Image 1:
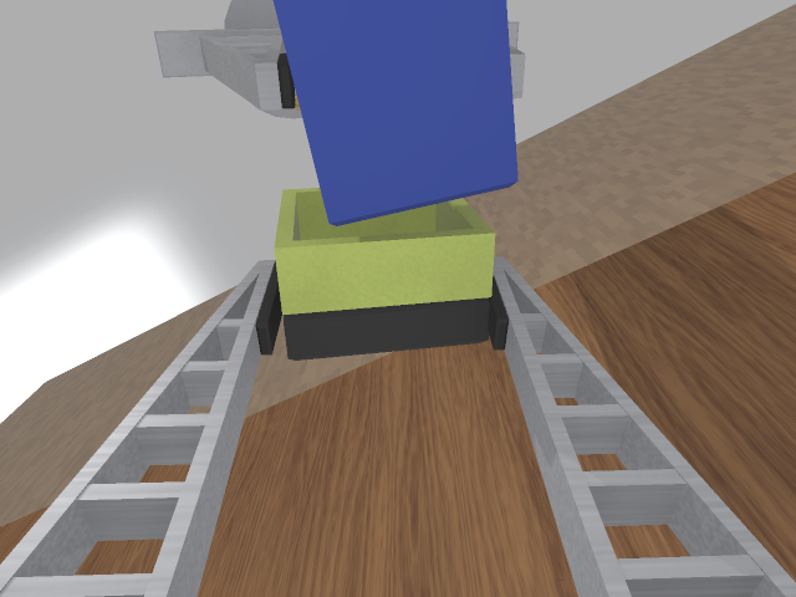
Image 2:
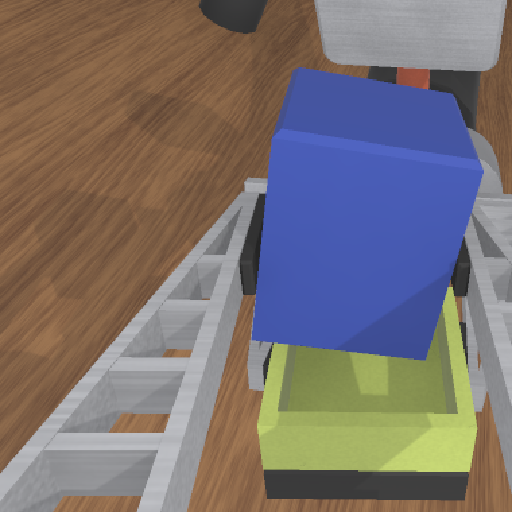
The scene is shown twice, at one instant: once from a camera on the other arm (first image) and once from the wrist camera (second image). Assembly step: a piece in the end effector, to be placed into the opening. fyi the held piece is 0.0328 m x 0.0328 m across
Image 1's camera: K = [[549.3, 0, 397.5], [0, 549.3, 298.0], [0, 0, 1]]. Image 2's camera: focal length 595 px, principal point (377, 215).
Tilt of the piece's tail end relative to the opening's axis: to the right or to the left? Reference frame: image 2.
right
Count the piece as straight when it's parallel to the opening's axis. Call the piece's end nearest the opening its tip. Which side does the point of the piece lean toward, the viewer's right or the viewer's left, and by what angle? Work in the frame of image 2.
The viewer's left, 9°
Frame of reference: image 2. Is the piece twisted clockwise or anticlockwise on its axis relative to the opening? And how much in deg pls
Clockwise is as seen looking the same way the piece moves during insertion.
anticlockwise, 1°
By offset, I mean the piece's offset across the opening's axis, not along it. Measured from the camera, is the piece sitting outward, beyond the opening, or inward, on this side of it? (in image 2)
Outward
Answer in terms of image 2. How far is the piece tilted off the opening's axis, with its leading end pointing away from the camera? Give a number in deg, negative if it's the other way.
-2
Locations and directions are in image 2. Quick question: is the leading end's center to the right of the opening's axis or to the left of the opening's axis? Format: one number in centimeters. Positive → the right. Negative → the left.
-0.57
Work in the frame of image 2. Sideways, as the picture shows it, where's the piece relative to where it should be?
Too far left
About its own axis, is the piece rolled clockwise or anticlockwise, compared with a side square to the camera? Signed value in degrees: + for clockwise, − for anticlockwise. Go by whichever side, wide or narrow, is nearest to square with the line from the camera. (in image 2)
-5
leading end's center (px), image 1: (407, 182)
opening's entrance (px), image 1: (375, 208)
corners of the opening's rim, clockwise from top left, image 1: (295, 192), (436, 184), (474, 228), (292, 240)
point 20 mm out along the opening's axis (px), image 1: (371, 108)
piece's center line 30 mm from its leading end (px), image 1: (379, 10)
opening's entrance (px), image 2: (368, 346)
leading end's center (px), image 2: (341, 299)
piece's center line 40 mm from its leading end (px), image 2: (375, 124)
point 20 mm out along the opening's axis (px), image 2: (370, 270)
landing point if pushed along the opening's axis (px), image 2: (341, 323)
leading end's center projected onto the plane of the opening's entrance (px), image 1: (408, 216)
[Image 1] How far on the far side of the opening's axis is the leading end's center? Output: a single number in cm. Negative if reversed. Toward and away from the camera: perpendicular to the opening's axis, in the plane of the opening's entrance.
-0.59
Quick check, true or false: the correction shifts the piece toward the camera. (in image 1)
False
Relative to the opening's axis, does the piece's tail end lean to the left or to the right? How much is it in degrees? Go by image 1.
left, 9°
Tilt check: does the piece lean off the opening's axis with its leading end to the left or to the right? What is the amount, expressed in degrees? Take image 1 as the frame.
right, 9°
